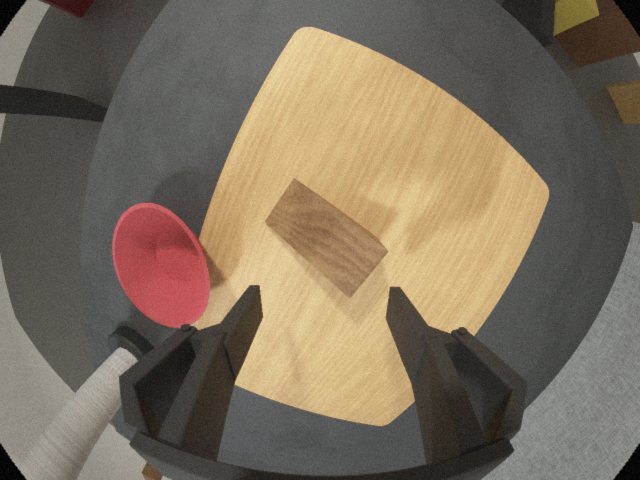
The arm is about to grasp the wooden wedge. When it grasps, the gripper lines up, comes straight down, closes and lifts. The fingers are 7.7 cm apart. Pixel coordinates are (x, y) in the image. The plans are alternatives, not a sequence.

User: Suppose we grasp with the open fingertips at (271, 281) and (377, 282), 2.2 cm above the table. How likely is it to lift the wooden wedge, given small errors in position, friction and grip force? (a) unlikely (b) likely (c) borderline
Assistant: a

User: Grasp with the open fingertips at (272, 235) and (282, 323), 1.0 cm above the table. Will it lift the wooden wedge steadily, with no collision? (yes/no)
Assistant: no
